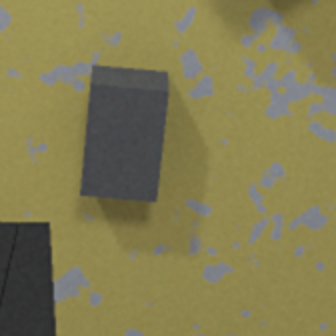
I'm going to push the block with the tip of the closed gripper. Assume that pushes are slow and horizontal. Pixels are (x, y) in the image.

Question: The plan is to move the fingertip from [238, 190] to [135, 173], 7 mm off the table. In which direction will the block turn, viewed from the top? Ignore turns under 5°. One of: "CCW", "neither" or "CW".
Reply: CW
